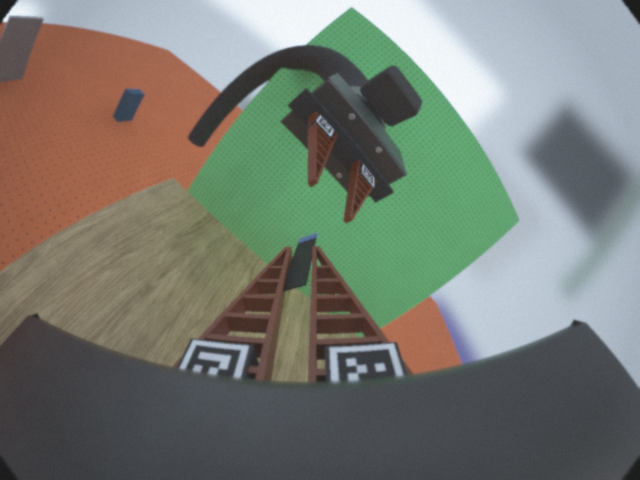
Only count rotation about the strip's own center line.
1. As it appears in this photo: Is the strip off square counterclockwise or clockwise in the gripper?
counterclockwise
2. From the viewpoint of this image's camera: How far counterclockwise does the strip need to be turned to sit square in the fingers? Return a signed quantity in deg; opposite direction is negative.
-20
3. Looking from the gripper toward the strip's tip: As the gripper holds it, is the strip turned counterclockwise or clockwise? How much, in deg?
counterclockwise, 20°
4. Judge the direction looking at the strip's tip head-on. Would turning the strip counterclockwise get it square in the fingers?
yes
